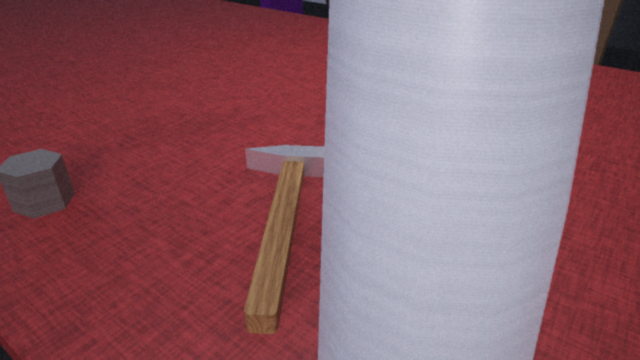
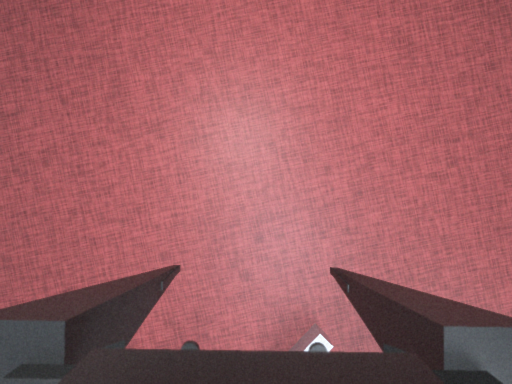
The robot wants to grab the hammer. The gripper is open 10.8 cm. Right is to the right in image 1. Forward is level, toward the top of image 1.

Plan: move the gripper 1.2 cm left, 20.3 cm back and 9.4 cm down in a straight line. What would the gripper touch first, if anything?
Nothing
